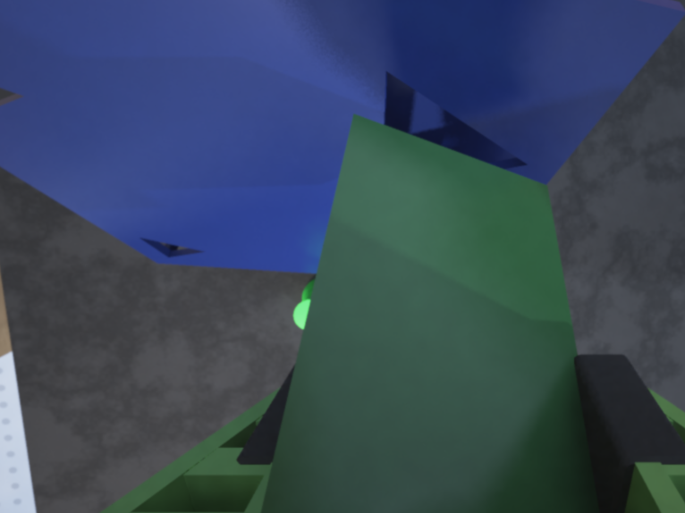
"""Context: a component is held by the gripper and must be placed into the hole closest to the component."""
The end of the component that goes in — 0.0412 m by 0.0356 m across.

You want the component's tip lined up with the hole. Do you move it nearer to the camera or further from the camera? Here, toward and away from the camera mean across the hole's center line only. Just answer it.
Further
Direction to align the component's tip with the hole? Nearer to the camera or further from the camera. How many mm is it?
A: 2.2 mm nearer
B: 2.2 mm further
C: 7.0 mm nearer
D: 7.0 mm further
D
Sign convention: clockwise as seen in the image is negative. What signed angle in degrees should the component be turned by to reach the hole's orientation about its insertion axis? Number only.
-12
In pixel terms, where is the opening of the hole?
[434, 152]
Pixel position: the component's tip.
[435, 185]
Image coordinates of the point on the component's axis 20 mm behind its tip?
[431, 277]
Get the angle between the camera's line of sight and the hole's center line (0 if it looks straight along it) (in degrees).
51
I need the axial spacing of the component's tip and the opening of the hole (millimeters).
14.8
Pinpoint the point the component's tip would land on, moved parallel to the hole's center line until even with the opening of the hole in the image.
[437, 133]
